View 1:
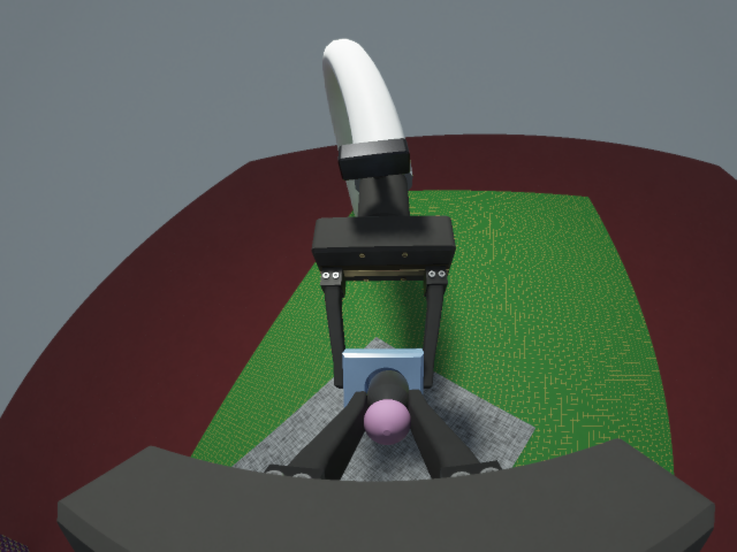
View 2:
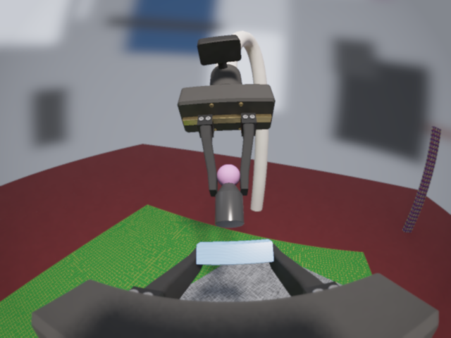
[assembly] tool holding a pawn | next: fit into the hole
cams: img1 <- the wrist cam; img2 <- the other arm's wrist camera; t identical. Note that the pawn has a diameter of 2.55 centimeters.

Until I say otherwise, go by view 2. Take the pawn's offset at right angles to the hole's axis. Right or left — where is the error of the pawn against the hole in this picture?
Left
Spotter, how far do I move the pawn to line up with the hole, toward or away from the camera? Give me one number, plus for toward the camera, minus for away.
-5.3 mm
